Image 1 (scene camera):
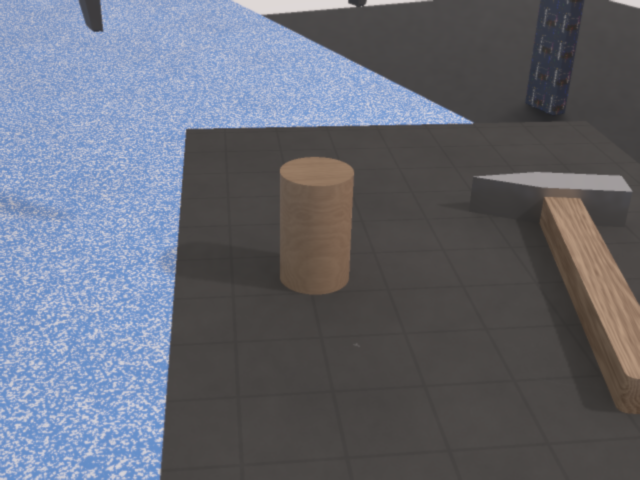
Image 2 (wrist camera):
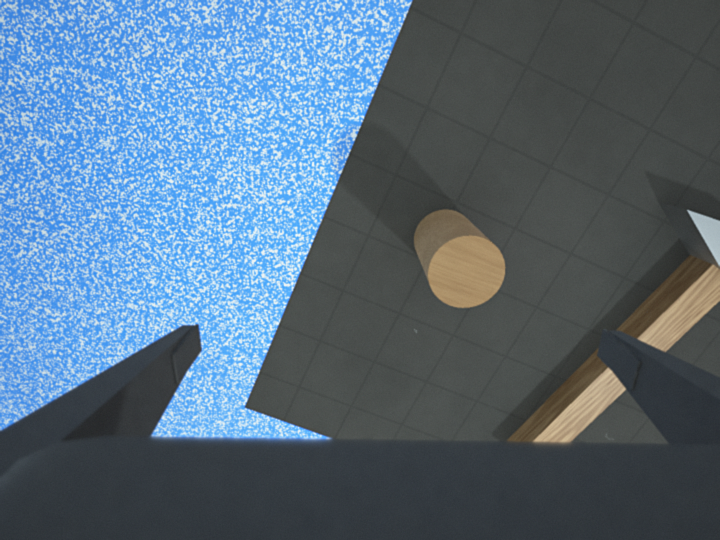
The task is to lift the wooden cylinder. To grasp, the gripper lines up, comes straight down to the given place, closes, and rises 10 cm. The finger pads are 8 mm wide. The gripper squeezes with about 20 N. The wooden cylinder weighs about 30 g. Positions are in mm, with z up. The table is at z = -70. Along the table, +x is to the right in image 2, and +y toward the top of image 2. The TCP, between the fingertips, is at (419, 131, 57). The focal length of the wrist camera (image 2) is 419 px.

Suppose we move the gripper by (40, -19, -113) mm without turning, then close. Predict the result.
It's held firmly, and lifts cleanly.
